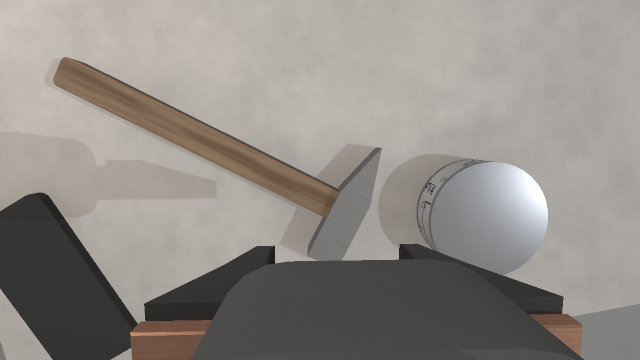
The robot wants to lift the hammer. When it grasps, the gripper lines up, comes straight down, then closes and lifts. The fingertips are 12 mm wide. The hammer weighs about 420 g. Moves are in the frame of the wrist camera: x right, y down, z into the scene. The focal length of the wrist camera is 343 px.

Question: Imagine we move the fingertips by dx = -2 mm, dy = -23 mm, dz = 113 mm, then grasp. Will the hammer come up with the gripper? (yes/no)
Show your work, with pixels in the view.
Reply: Open fingertips: (291, 195) and (363, 194)
Their height above the table: 10 mm
Way in: a finger hits the hammer at (366, 206).
Answer: no

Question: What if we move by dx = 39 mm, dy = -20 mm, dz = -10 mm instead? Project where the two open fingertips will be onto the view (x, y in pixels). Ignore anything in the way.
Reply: (365, 217) and (496, 215)

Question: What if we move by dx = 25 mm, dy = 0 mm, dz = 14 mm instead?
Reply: (330, 252) and (443, 250)

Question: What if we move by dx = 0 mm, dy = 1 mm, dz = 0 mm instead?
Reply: (275, 260) and (398, 259)

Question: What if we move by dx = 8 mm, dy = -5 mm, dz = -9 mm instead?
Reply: (291, 251) and (423, 249)
